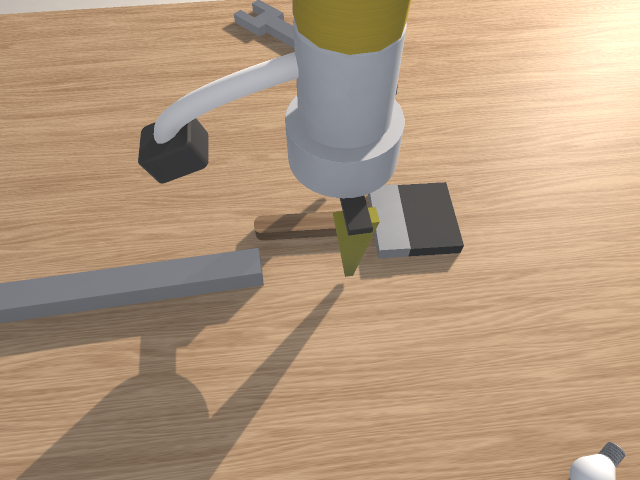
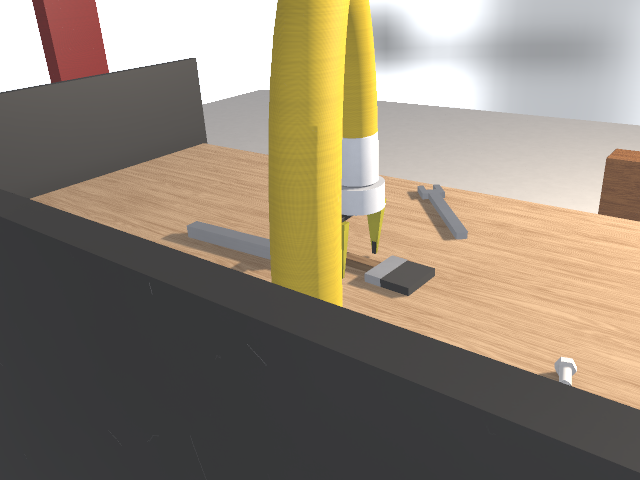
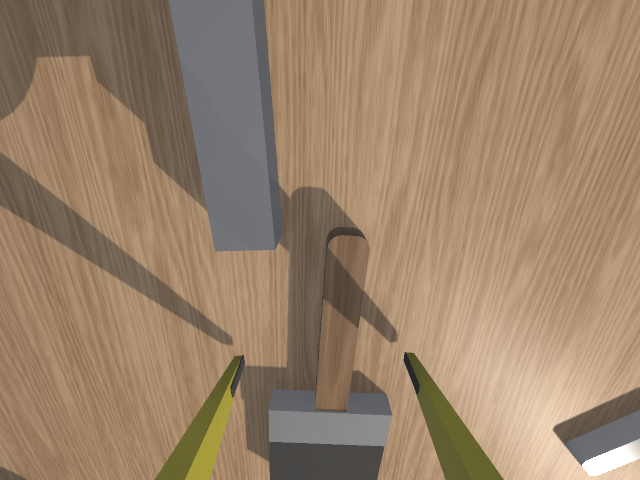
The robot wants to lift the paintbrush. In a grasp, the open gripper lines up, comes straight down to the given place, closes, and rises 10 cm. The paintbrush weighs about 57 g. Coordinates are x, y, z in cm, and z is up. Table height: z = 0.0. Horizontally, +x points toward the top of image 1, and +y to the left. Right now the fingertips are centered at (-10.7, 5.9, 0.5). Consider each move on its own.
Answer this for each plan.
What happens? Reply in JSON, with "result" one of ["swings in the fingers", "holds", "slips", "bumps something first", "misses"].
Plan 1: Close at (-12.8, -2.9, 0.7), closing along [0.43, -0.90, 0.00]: {"result": "slips"}
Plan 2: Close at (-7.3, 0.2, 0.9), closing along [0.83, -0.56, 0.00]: {"result": "bumps something first"}
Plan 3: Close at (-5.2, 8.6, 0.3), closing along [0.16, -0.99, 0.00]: {"result": "misses"}
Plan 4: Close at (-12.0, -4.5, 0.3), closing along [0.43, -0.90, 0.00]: {"result": "slips"}
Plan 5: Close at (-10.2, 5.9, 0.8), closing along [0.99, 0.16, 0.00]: {"result": "holds"}
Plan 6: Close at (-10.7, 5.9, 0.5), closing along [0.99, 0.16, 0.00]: {"result": "holds"}
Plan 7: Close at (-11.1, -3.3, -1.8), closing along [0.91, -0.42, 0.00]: {"result": "bumps something first"}
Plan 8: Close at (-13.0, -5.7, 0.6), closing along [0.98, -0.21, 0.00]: {"result": "misses"}
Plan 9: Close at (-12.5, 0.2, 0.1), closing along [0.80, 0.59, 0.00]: {"result": "bumps something first"}
